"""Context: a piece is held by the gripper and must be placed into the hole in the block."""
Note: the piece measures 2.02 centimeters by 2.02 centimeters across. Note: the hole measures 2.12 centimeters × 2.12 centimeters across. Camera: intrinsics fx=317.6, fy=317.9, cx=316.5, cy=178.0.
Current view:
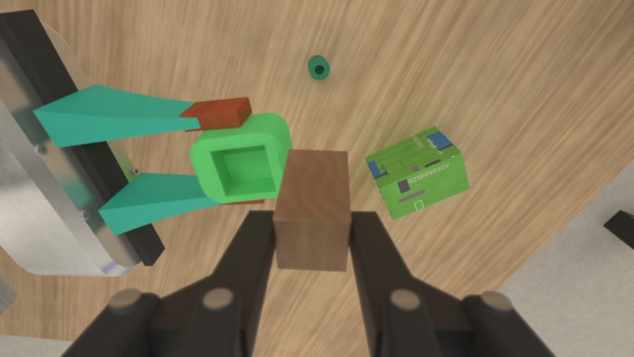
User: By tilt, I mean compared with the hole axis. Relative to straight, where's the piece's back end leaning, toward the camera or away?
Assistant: It's leaning away from the camera.

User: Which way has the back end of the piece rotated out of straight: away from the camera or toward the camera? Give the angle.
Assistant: Away from the camera, 4°

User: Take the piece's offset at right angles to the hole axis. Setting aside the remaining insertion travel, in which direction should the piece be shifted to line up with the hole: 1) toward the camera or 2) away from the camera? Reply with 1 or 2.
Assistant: 2

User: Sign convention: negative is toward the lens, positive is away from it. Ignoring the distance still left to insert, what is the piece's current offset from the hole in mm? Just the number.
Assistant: -11.3

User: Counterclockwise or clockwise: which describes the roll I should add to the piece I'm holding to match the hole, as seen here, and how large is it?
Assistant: Counterclockwise, 9°.

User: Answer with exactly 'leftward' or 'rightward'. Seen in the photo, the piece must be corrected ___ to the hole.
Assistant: leftward
